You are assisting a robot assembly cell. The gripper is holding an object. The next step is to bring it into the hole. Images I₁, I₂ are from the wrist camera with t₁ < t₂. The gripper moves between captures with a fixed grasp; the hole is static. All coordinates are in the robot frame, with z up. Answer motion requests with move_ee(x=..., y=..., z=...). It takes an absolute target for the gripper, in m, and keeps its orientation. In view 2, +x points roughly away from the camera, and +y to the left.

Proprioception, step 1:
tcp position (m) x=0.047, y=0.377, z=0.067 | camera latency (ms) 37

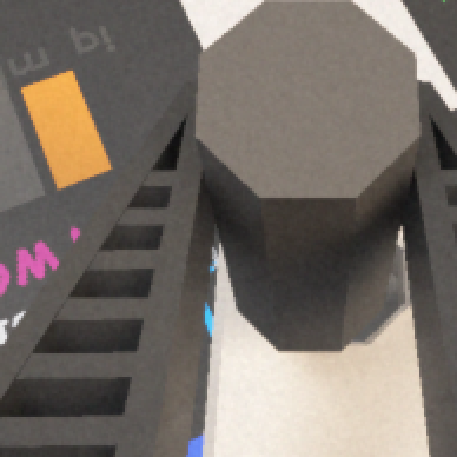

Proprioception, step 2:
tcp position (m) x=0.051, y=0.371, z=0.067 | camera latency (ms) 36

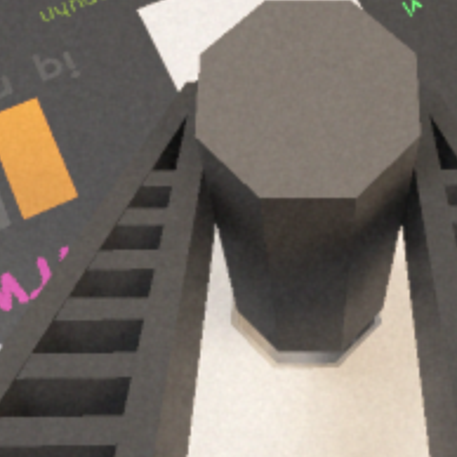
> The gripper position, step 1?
x=0.047, y=0.377, z=0.067
